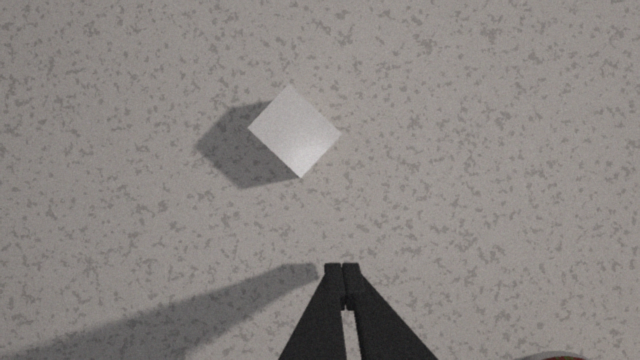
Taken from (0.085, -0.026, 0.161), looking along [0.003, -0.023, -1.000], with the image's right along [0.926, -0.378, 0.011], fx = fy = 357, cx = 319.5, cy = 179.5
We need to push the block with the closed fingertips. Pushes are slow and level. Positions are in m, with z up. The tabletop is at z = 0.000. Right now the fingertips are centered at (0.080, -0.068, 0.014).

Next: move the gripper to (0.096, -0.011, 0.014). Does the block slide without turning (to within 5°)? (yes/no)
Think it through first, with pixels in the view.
The push goes from (341, 271) to (325, 130).
In the view, it goes mostly up.
The center of mass is at (296, 134).
The push's line passes right of the center of mass.
Pushing up, right of the center of mass, turns it counterclockwise.
Answer: no

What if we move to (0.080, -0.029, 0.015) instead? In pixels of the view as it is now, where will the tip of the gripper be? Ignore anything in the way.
(305, 183)

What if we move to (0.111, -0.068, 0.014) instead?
(410, 242)
